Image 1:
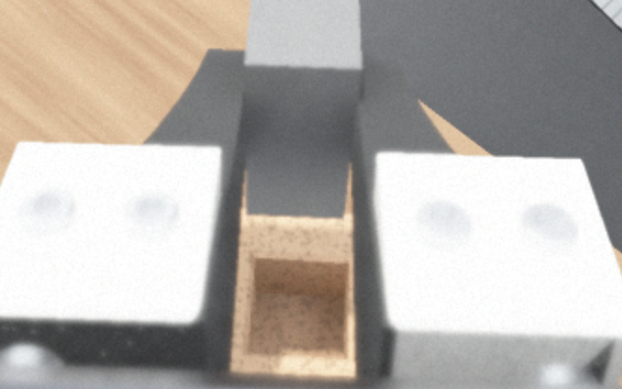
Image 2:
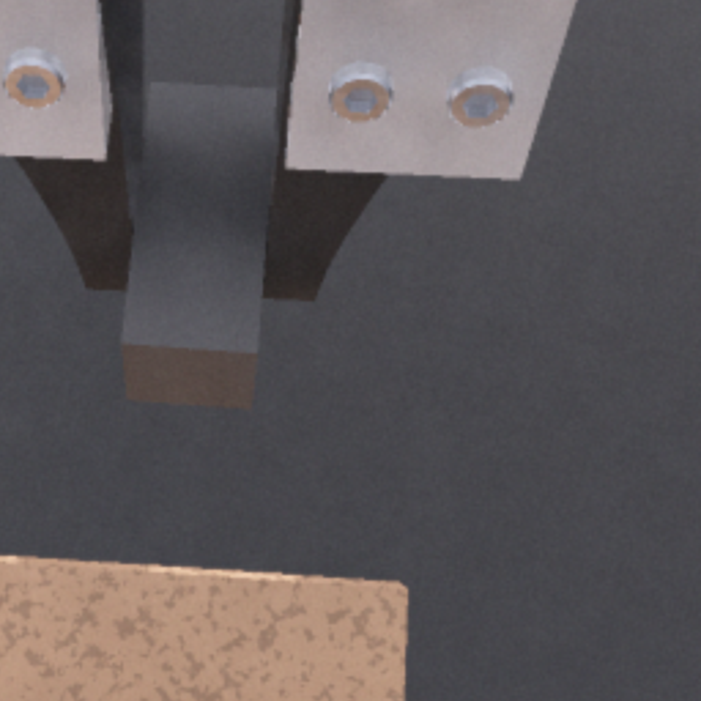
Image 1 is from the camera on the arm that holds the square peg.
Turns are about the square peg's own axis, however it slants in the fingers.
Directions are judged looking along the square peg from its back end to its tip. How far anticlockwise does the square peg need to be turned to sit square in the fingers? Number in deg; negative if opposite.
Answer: 0

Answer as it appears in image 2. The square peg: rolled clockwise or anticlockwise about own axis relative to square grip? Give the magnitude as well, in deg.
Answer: 0°
